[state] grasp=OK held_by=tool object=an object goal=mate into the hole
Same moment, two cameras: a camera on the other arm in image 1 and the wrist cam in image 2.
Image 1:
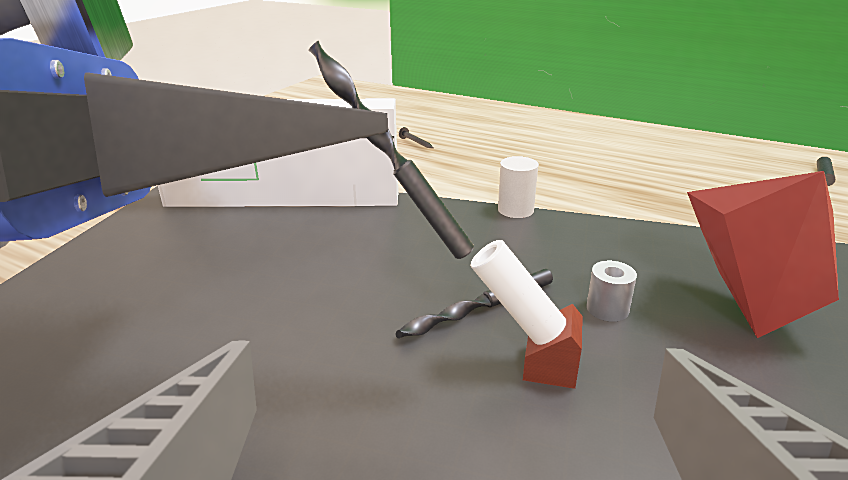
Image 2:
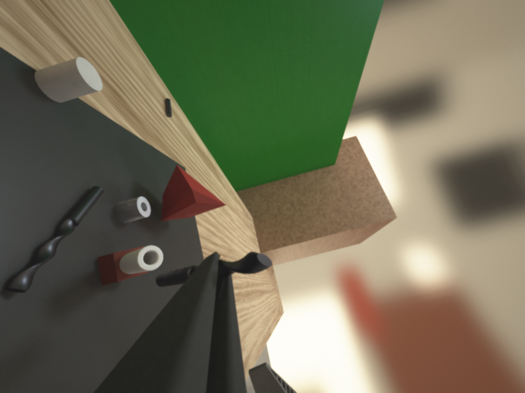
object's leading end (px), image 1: [465, 253]
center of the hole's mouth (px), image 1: [486, 253]
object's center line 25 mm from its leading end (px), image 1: [424, 197]
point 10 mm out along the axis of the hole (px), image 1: [470, 233]
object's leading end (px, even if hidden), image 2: [162, 279]
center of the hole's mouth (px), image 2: [150, 257]
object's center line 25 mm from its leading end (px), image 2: [182, 275]
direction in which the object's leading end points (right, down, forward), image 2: [-0.71, 0.32, 0.63]
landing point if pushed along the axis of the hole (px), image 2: [156, 280]
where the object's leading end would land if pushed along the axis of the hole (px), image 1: [482, 272]
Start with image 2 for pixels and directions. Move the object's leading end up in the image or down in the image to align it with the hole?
up
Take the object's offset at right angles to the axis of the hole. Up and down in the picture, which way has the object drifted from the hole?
Down
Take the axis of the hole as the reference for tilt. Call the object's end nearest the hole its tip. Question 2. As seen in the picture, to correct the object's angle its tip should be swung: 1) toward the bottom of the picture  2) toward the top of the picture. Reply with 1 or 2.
2
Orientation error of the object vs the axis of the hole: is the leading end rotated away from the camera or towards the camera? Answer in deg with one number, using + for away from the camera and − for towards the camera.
-2
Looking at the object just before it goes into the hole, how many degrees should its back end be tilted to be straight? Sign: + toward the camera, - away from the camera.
+2°
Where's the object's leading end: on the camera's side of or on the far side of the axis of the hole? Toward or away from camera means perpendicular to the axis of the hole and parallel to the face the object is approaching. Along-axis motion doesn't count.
far side
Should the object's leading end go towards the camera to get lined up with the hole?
yes
